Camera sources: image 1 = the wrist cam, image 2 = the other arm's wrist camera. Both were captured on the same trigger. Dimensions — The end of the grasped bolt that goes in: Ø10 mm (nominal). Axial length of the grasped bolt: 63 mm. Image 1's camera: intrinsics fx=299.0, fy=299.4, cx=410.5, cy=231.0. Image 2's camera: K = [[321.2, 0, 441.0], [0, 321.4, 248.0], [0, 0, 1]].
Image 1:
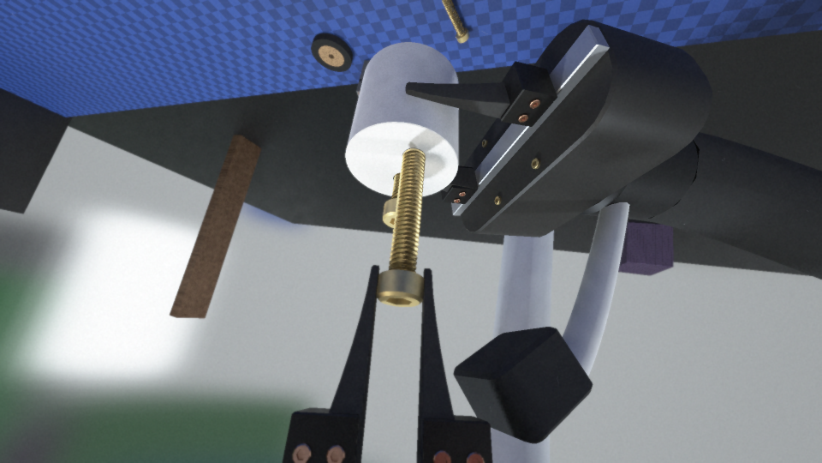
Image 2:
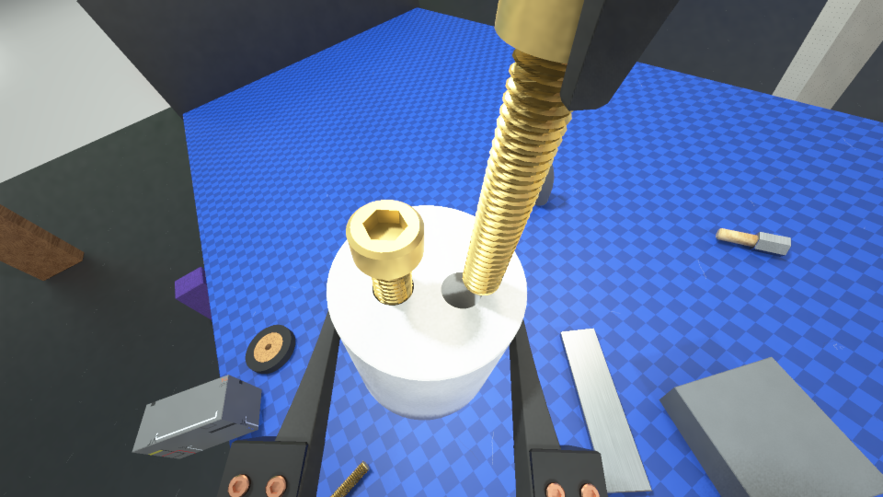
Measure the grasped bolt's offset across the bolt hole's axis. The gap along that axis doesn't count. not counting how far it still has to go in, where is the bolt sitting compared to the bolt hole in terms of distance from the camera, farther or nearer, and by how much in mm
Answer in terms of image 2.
farther, 2.2 mm

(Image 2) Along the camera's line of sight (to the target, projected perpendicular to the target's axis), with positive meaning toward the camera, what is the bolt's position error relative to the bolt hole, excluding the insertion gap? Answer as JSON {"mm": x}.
{"mm": -2.2}

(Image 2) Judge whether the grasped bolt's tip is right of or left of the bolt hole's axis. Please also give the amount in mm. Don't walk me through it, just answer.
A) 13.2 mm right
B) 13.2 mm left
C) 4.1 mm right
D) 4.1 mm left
C

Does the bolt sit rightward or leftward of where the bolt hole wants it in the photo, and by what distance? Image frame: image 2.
Rightward, 4.1 mm
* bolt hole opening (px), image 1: (414, 156)
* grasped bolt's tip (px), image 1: (414, 156)
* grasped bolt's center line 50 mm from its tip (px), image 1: (402, 265)
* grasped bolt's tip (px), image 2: (481, 279)
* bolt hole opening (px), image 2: (461, 289)
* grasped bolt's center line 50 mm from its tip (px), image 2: (546, 76)
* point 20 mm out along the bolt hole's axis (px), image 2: (472, 243)
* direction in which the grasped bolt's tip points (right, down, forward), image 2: [-0.07, 0.60, 0.80]
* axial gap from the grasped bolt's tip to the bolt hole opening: 3.9 mm
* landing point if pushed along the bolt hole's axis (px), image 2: (478, 287)
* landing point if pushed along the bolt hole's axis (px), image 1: (414, 149)
